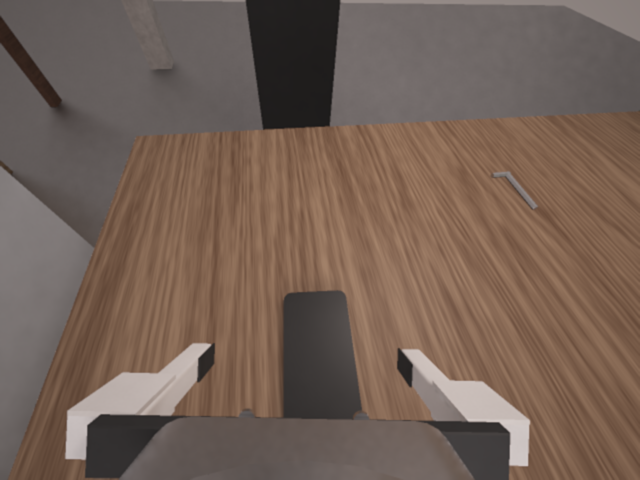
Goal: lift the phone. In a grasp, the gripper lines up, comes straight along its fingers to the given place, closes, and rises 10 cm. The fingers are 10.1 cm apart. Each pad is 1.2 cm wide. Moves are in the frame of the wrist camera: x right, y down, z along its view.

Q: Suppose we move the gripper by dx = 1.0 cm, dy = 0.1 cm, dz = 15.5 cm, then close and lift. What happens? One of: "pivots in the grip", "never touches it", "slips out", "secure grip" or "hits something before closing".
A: secure grip

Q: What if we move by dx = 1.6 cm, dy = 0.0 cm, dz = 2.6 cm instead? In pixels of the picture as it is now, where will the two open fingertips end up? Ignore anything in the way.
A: (256, 336) and (410, 340)

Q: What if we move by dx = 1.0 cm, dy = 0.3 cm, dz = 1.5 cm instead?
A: (241, 347) and (407, 352)

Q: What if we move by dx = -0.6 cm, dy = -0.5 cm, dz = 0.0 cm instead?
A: (204, 344) and (387, 349)

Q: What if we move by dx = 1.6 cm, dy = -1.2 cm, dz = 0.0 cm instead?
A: (244, 331) and (426, 337)

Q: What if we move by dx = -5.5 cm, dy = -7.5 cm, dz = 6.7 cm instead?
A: (178, 223) and (305, 228)

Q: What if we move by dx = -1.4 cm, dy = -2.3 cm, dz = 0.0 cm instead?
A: (189, 311) and (372, 317)

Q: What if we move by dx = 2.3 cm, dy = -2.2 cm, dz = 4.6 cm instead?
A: (271, 295) and (410, 300)

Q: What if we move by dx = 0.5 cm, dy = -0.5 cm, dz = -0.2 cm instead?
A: (221, 346) and (407, 351)
